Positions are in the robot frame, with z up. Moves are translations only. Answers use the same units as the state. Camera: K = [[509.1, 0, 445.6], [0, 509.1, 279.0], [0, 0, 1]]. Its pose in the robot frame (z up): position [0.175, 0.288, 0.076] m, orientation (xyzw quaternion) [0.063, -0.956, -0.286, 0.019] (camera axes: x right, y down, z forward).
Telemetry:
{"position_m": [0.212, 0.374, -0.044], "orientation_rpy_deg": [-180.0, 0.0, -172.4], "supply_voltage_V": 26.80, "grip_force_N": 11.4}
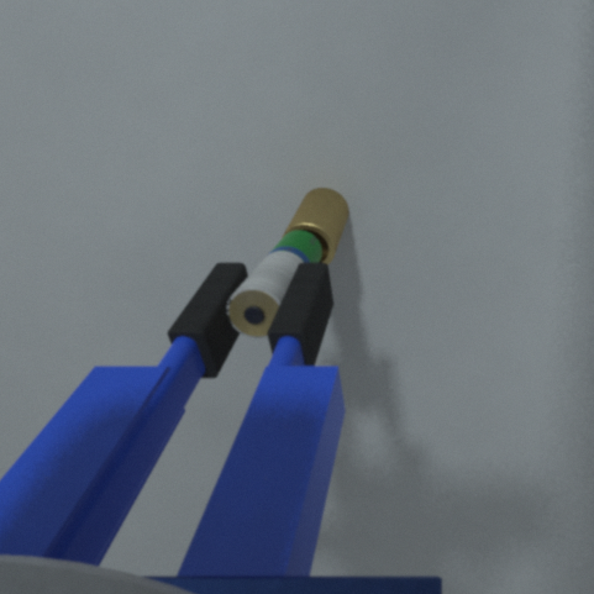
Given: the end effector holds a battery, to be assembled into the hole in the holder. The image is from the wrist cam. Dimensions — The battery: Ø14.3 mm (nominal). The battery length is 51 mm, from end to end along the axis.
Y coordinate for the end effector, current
0.374
